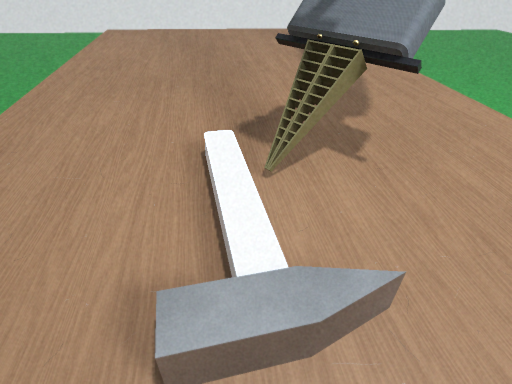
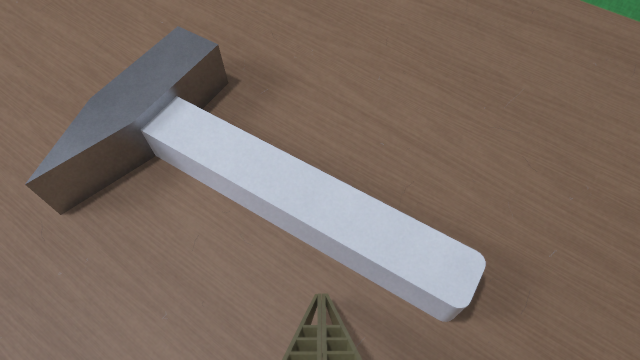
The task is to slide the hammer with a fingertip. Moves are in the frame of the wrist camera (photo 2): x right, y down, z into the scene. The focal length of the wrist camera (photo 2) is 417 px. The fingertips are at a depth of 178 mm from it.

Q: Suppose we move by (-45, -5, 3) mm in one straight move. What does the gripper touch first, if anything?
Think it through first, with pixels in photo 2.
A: Path of the gripper's tip: (321, 298) to (216, 284)
Height above the table: 8 mm to 8 mm
Nothing is in the way.
Answer: Nothing

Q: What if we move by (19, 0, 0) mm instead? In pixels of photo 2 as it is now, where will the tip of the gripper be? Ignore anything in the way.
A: (365, 298)

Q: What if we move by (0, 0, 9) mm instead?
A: (321, 292)

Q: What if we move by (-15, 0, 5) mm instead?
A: (287, 294)

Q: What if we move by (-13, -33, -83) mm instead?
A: (265, 257)
